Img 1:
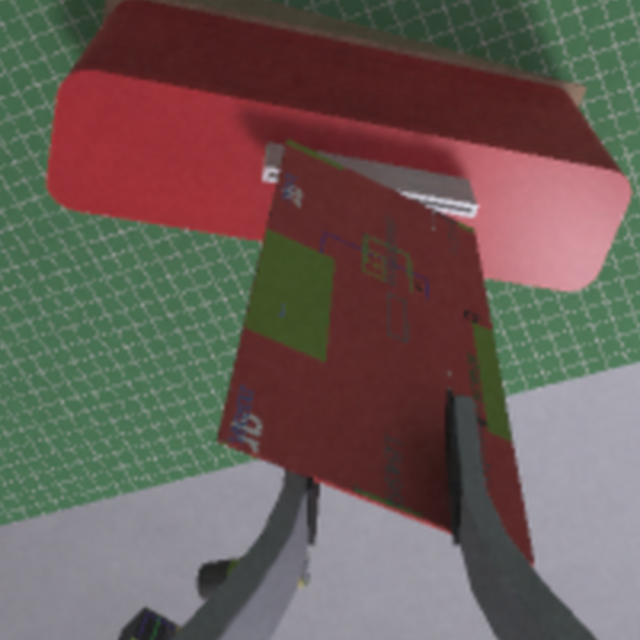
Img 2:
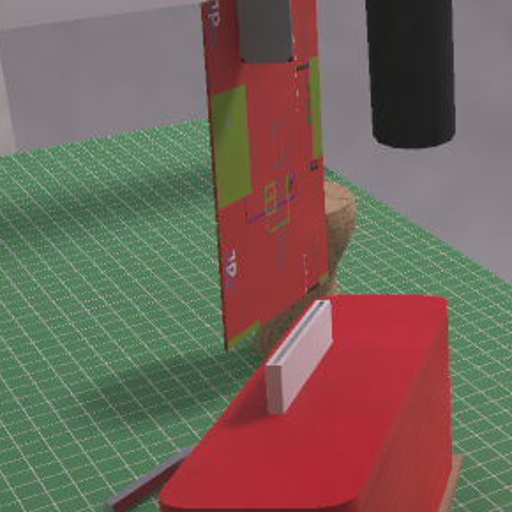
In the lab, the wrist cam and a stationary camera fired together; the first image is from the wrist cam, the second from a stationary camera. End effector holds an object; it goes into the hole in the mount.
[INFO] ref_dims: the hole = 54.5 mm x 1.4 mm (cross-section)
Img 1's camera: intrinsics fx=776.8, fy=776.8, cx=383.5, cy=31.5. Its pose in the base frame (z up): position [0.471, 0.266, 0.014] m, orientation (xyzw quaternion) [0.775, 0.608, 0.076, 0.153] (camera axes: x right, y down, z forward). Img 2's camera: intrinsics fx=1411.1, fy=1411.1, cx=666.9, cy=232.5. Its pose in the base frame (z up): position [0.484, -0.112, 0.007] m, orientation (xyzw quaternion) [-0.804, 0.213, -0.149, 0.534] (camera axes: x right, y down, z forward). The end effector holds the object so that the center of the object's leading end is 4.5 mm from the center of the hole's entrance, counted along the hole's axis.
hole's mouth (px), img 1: (372, 193)
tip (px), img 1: (382, 186)
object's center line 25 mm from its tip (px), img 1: (382, 248)
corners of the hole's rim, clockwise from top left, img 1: (272, 172), (469, 207), (467, 212), (271, 177)
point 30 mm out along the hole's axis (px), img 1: (381, 268)
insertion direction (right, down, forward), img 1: [-0.08, -0.37, 0.93]
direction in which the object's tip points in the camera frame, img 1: [0.00, -0.37, 0.93]
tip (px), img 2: (280, 313)
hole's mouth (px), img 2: (300, 330)
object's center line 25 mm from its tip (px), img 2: (274, 223)
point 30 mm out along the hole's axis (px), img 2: (294, 220)
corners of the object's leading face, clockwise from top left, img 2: (227, 348), (323, 281), (326, 281), (231, 349)
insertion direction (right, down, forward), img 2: [-0.01, 0.97, 0.24]
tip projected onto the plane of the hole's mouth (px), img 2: (280, 329)
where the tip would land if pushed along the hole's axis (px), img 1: (381, 176)
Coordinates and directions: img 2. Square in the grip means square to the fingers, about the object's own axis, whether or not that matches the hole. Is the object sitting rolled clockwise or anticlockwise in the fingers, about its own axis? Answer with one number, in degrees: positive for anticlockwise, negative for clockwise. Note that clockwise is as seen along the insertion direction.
-29
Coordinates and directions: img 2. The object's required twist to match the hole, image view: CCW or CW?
CCW
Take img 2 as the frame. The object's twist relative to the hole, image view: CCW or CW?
CW
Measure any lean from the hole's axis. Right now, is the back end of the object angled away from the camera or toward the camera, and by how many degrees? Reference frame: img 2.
Toward the camera, 5 degrees
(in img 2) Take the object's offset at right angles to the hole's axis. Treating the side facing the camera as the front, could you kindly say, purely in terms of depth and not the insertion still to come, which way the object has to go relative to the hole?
Toward the front
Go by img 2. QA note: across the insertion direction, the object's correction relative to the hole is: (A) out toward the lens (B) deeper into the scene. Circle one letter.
A
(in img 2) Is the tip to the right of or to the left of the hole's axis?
left
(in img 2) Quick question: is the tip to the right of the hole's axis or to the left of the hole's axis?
left
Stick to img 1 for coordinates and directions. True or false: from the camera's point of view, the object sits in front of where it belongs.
True
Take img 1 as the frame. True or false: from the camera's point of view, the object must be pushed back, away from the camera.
True
